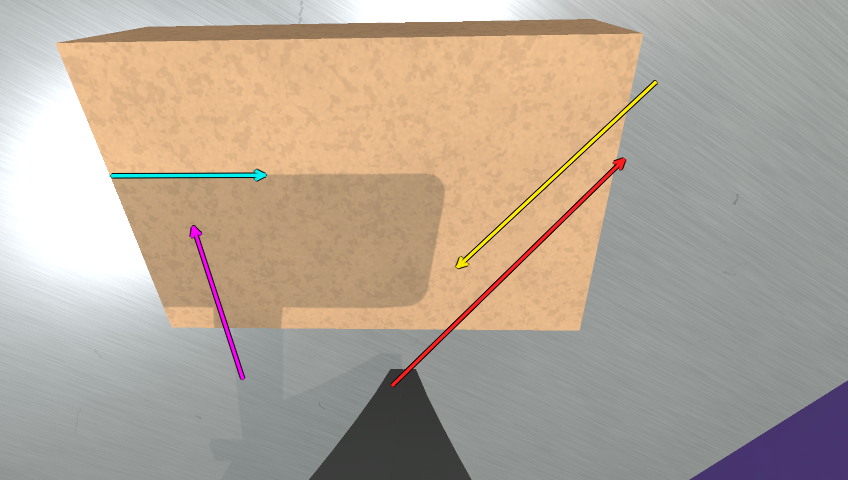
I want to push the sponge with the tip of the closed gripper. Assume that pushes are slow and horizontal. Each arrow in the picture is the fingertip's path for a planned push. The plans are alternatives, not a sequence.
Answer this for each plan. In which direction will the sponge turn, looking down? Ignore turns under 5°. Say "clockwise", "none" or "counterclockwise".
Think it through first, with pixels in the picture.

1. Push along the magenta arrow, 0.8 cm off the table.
Center of mass: (369, 182)
Path: (242, 378) to (193, 227)
Looking along the push, its line passes 4.5 cm left of the center of mass.
Pushing on the left turns it clockwise.
Answer: clockwise

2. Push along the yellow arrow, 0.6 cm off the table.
Center of mass: (369, 182)
Path: (655, 82) to (458, 266)
Looking along the push, its line passes 3.2 cm left of the center of mass.
Pushing on the left turns it clockwise.
Answer: clockwise
